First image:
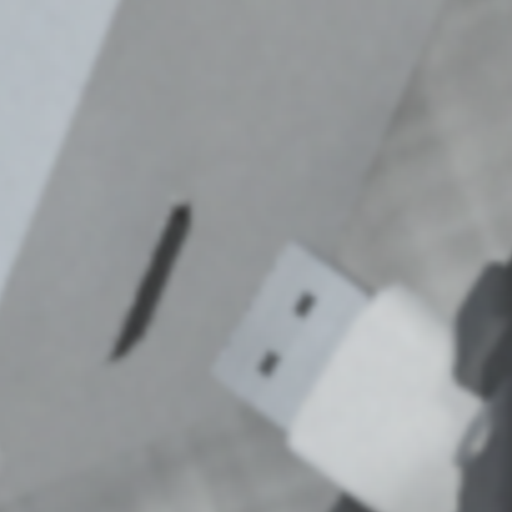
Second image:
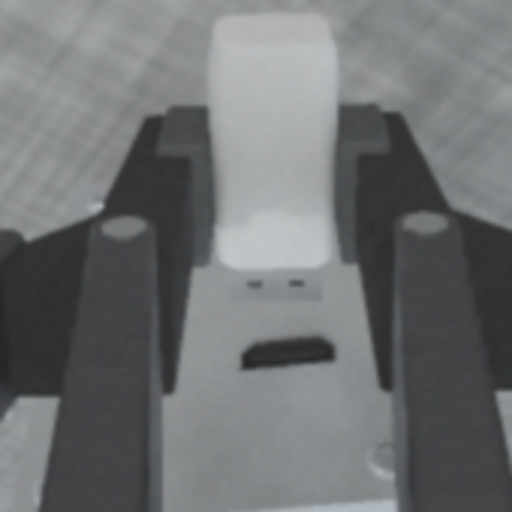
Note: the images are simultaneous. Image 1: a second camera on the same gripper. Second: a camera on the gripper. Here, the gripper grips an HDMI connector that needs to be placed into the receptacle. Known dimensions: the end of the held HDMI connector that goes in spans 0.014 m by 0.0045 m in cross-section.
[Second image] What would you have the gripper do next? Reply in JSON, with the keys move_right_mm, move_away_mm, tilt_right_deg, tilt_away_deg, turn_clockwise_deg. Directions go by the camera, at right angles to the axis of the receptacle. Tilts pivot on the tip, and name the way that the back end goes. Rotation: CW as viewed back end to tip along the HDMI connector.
{"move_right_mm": -0.2, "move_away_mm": -6.2, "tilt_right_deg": -7, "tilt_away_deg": 1, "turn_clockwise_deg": 0}
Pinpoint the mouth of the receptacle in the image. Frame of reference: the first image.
(154, 280)
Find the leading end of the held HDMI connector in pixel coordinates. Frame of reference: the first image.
(258, 302)
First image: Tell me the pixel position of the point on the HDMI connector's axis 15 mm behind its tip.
(395, 403)
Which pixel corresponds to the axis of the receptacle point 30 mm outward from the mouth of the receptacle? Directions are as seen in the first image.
(461, 449)
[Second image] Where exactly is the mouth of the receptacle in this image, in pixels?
(287, 352)
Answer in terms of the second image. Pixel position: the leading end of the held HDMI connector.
(275, 290)
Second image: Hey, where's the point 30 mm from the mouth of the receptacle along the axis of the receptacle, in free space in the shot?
(258, 214)
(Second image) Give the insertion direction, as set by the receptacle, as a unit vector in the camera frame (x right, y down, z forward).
[0.14, 0.80, 0.58]
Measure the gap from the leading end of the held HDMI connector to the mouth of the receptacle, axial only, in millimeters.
7.1
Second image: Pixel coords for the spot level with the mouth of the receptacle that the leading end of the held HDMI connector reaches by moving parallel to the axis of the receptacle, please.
(282, 320)
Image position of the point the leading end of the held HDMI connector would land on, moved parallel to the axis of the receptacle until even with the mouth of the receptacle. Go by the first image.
(190, 265)
